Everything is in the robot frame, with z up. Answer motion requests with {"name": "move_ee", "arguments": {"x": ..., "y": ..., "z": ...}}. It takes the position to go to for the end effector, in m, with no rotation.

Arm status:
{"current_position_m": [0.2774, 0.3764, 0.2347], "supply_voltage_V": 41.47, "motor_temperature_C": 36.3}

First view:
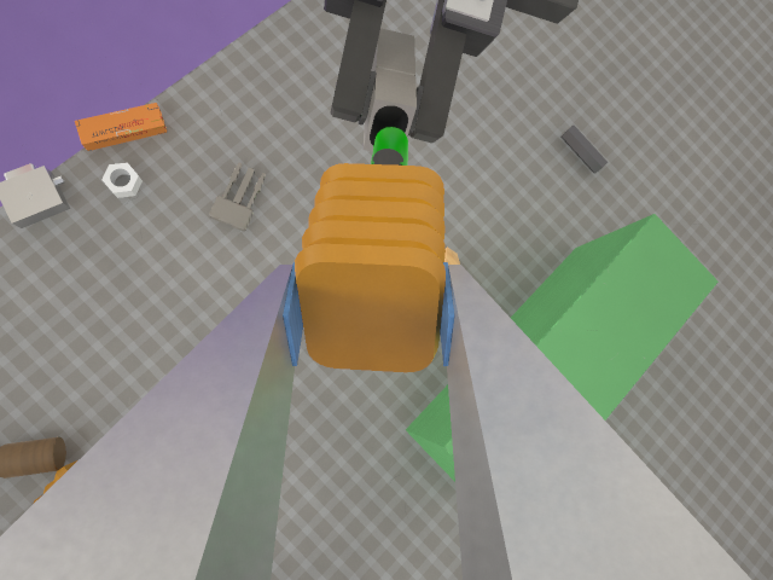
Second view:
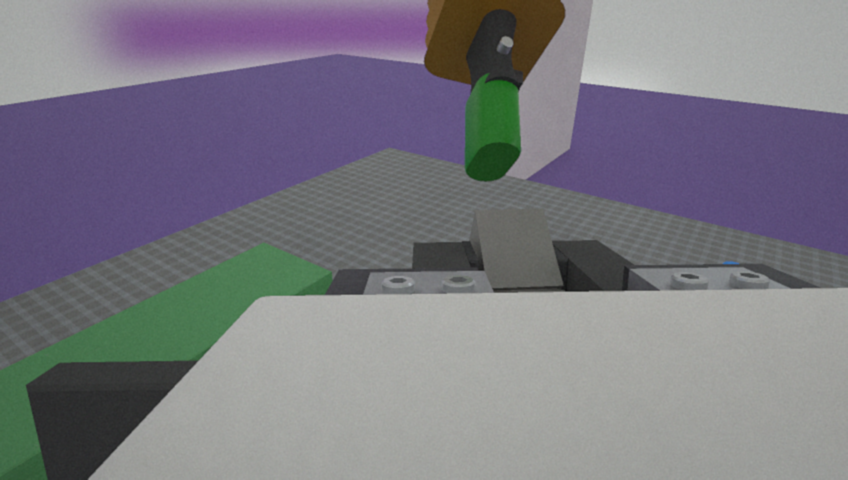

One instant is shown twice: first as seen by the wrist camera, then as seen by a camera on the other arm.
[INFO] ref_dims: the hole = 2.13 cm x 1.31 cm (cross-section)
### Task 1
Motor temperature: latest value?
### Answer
36.3 C

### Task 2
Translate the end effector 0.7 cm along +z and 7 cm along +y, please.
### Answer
{"name": "move_ee", "arguments": {"x": 0.2774, "y": 0.4464, "z": 0.2417}}
